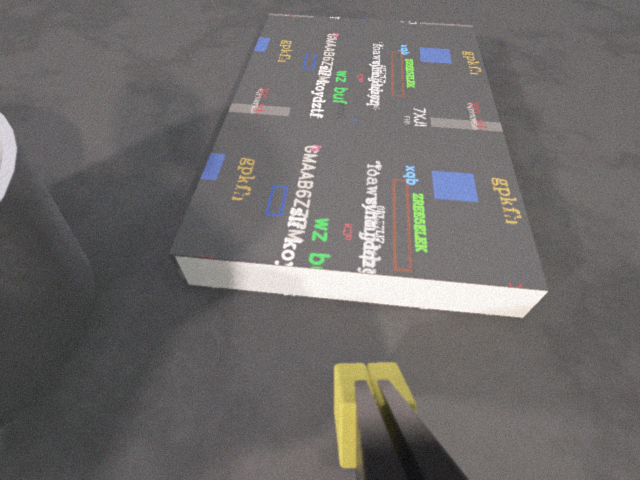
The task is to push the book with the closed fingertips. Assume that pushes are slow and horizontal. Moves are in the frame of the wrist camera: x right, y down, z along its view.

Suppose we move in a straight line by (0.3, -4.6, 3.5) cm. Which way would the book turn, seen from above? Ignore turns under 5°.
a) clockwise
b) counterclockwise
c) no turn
c

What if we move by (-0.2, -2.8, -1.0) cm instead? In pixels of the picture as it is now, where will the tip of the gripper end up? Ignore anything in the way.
(363, 307)

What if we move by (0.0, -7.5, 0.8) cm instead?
(362, 162)

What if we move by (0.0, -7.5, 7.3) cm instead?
(348, 187)

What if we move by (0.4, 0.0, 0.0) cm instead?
(378, 390)
